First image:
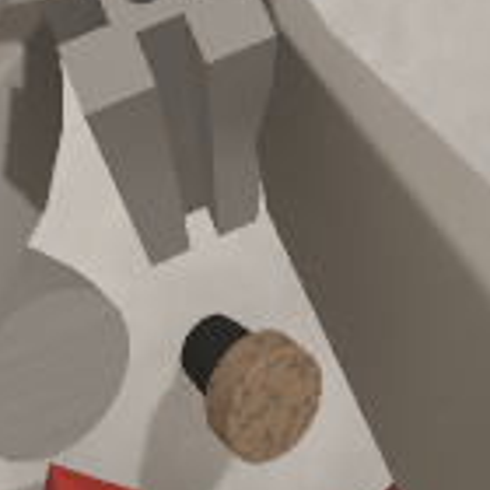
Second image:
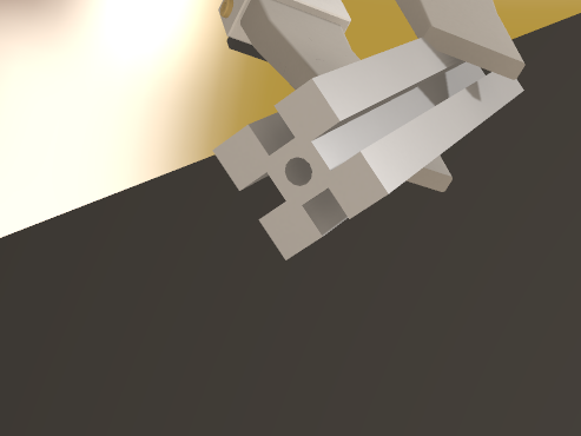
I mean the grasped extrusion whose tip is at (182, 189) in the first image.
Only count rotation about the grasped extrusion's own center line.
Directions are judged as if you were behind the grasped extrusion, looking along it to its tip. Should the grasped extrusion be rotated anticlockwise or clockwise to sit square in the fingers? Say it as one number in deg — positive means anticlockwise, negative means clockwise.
-23
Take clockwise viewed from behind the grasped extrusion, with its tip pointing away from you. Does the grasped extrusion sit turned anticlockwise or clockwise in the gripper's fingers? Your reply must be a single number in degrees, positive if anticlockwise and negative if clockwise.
23
